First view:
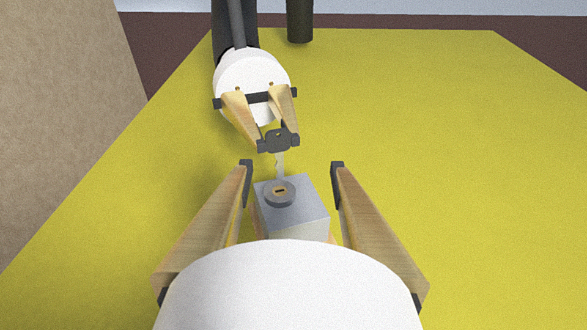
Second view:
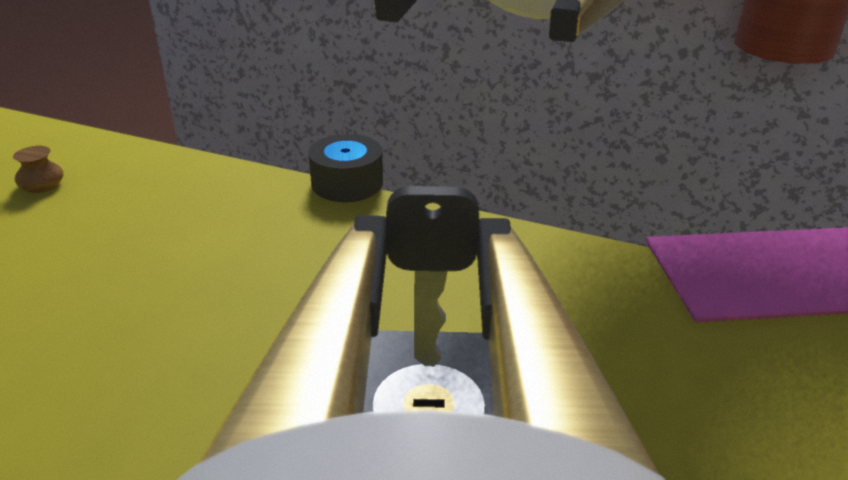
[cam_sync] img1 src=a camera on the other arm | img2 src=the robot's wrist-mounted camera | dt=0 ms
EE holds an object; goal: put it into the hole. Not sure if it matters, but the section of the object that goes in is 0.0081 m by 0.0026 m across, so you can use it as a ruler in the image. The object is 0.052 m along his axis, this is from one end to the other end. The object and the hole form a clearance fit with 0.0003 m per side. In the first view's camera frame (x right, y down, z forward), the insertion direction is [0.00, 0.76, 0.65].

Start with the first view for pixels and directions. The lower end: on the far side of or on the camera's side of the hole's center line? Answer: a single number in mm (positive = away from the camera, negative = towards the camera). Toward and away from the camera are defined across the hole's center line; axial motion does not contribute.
0

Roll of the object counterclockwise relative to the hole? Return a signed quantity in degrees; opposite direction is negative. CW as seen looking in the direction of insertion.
0.0

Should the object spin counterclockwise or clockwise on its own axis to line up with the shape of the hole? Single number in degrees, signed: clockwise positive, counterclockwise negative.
0.0
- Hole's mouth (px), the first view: (279, 190)
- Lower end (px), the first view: (279, 178)
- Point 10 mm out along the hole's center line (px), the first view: (279, 182)
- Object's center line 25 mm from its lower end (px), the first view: (278, 157)
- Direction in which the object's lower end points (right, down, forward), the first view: [0.00, 0.76, 0.65]
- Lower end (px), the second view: (429, 363)
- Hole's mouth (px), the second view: (428, 403)
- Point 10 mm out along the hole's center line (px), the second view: (429, 376)
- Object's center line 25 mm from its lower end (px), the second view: (431, 287)
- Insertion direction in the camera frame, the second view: [-0.01, 0.83, 0.56]
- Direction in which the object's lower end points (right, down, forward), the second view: [-0.01, 0.83, 0.56]
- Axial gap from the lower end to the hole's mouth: 15 mm
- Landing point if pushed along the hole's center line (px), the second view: (428, 403)
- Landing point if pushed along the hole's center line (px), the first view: (279, 190)
